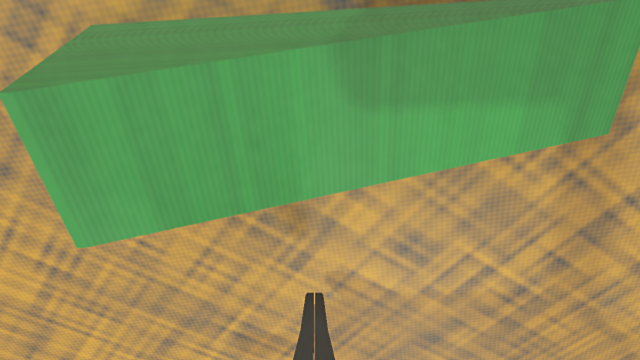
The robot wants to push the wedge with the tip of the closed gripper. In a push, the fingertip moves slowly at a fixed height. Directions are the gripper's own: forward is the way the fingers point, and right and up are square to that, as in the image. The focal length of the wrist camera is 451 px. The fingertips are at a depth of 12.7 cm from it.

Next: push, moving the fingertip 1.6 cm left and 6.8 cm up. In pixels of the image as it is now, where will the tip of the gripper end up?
(235, 66)

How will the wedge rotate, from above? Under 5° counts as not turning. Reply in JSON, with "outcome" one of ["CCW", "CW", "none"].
{"outcome": "CW"}
